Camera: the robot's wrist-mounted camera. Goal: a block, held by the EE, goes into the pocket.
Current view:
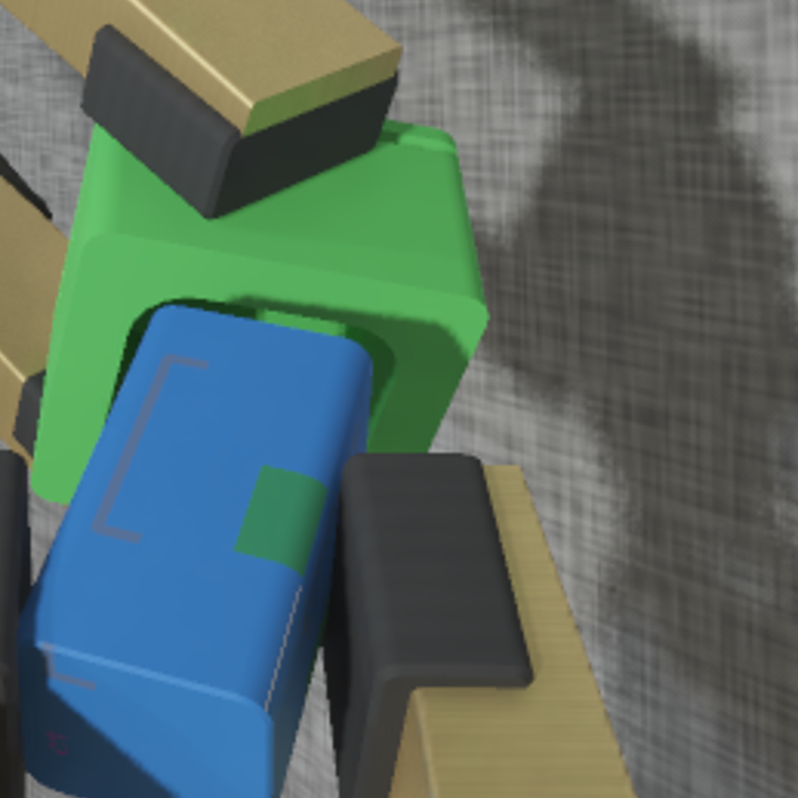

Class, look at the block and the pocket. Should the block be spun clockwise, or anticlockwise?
clockwise

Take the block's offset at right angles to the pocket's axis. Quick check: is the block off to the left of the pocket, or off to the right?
It's off to the right.

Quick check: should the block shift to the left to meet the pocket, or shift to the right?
It should shift to the left.

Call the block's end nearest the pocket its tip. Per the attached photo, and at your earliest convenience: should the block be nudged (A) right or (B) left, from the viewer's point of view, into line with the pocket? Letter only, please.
B

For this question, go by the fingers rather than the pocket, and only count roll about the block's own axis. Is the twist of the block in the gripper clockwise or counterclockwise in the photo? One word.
counterclockwise

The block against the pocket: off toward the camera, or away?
toward the camera

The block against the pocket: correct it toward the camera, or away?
away

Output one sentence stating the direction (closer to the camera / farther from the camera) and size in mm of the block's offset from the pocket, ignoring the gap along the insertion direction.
The block is 10.8 mm closer to the camera.

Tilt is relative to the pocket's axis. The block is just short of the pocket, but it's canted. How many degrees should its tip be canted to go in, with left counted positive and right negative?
+15°

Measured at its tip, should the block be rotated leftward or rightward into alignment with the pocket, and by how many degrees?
Leftward, 15°

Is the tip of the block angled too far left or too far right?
Too far right
